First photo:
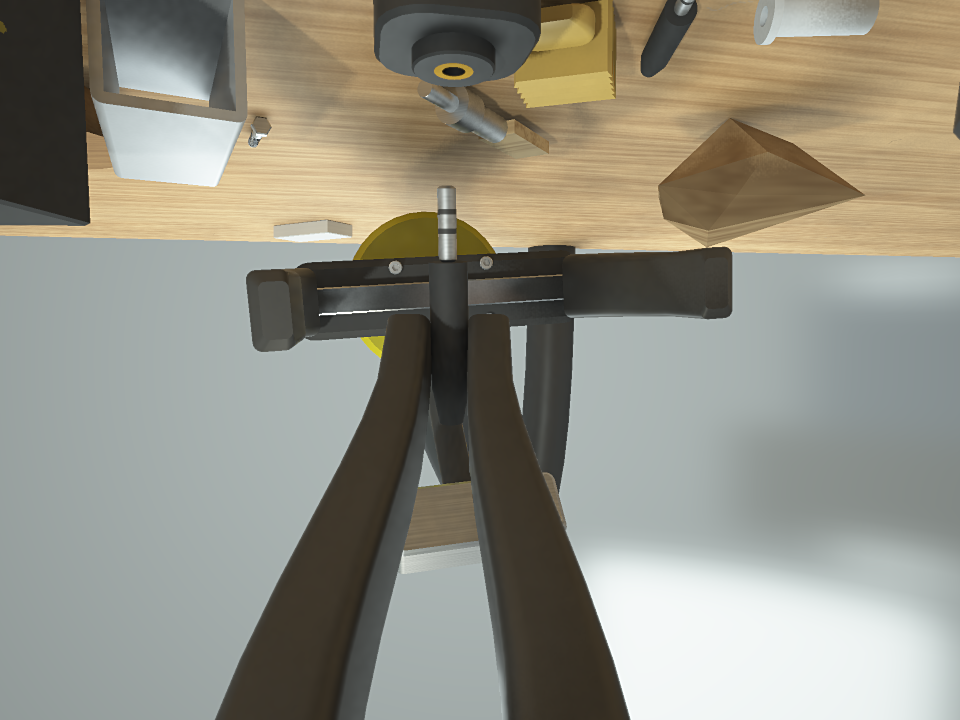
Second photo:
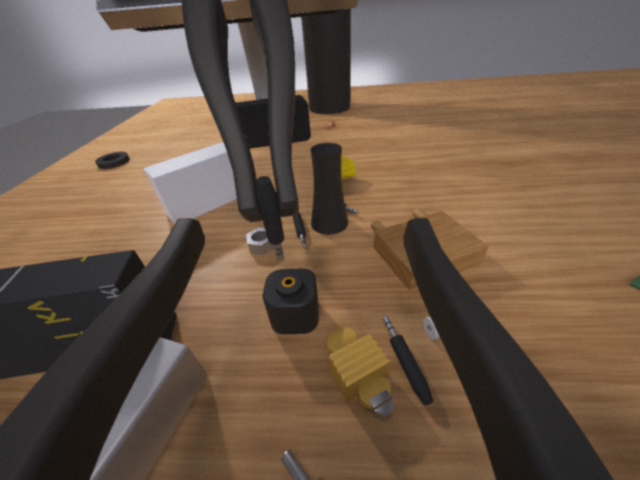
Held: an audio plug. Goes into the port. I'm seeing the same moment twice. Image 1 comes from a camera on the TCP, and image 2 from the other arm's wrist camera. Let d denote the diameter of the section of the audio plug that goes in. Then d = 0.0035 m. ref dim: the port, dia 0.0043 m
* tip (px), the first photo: (446, 185)
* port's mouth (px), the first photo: (453, 71)
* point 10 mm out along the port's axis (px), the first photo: (454, 127)
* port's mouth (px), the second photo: (288, 281)
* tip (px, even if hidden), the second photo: (280, 257)
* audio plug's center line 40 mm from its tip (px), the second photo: (266, 193)
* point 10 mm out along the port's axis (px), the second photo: (285, 268)
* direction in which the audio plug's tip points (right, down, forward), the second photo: [0.03, 0.64, 0.76]
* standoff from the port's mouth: 20.0 mm
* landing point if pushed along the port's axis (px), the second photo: (285, 284)
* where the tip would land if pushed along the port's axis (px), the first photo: (445, 75)
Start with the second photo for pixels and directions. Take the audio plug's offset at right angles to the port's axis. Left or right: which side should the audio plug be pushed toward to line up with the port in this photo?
right
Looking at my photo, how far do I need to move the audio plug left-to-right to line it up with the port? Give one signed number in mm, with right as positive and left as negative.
+1.6 mm
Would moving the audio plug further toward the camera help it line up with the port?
No
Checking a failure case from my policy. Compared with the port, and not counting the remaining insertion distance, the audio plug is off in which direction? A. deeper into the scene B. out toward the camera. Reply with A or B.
B
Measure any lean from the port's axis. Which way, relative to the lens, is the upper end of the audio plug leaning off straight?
Toward the lens
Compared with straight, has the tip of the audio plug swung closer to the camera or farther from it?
farther
